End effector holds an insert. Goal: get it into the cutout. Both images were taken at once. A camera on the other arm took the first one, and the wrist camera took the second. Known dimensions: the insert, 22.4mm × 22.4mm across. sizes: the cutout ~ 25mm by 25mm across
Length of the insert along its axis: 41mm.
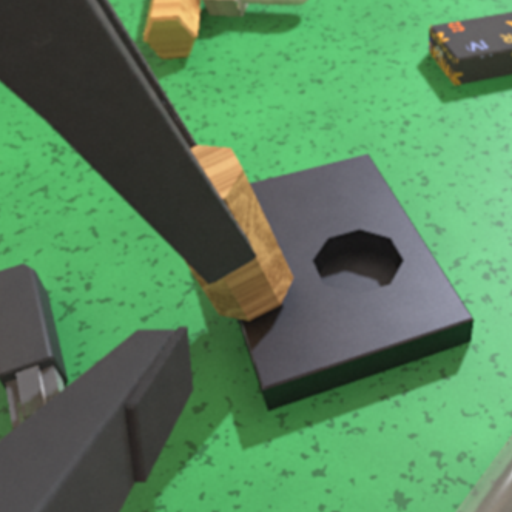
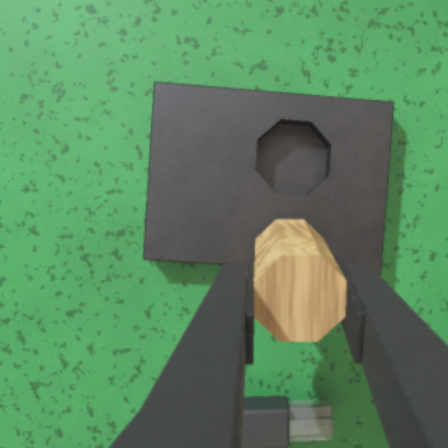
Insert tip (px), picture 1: (251, 285)
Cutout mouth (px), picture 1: (358, 260)
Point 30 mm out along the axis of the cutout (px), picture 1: (353, 181)
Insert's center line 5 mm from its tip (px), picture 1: (245, 274)
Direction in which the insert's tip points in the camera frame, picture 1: [0.17, 0.63, 0.76]
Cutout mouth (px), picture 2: (293, 157)
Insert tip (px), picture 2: (289, 252)
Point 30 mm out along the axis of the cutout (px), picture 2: (303, 144)
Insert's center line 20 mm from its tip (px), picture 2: (293, 271)
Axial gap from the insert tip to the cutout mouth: 3.2 mm
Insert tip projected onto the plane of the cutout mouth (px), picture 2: (288, 251)
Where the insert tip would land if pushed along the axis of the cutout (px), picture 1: (253, 293)
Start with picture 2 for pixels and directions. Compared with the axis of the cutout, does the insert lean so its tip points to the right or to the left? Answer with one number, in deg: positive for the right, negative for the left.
+1
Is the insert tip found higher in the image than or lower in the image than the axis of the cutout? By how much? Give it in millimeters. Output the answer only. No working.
31.8 mm lower
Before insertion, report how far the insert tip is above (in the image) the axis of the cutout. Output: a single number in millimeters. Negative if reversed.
-31.8
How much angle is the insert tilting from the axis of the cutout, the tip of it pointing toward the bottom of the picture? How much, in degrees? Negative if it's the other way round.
-11
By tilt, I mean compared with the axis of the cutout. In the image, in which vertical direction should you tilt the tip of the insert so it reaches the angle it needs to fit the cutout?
Down
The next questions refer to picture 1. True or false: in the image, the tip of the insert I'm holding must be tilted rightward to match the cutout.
False
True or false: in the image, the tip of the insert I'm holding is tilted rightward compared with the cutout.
True
